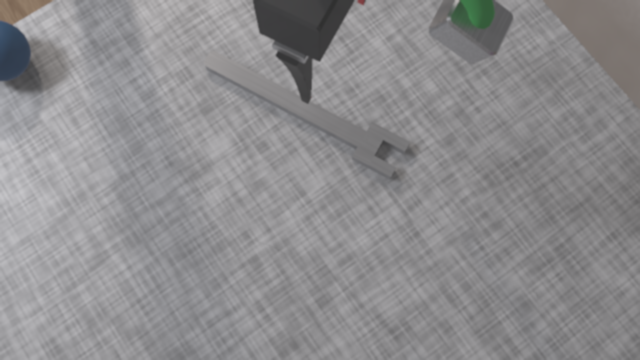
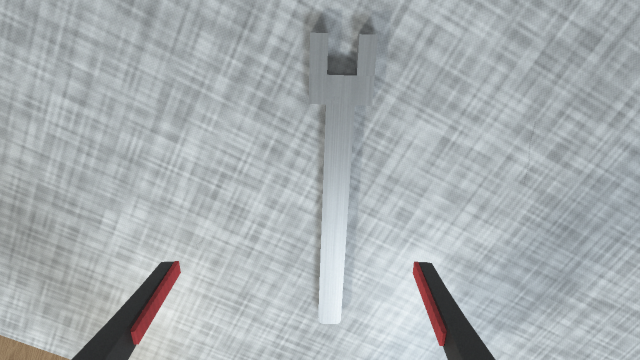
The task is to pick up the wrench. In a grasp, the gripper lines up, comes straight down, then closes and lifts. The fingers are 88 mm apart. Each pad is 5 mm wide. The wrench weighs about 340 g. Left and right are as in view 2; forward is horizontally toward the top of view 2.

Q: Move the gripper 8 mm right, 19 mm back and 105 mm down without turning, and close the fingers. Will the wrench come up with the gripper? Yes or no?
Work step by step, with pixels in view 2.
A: Open fingertips: (252, 197) and (386, 198)
Their height above the table: 15 mm
Way in: clear.
Between the pads: nothing. They close 4 mm short of it.
Answer: No

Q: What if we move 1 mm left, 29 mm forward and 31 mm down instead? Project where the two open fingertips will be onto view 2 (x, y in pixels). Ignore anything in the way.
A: (195, 165) and (401, 165)

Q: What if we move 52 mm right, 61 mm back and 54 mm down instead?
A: (319, 300) and (473, 301)

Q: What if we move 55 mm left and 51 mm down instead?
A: (108, 206) and (281, 207)

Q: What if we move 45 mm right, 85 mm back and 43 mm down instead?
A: (307, 348) and (462, 349)

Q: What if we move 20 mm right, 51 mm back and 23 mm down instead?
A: (252, 327) and (434, 328)

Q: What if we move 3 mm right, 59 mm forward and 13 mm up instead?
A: (146, 118) and (455, 118)
